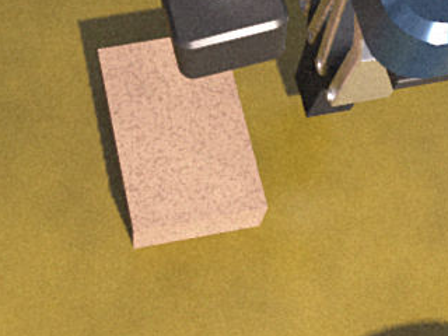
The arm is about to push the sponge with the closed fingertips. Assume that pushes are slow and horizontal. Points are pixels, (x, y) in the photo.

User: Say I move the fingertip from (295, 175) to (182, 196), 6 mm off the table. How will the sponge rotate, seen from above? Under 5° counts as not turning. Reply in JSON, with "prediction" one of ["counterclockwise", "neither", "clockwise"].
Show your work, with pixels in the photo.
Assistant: In the photo, it goes mostly left.
The center of mass is at (178, 137). Projected to the push's height, it's at (177, 143).
The push's line passes below the center of mass.
Pushing left, below the center of mass, turns it clockwise.
Answer: {"prediction": "clockwise"}
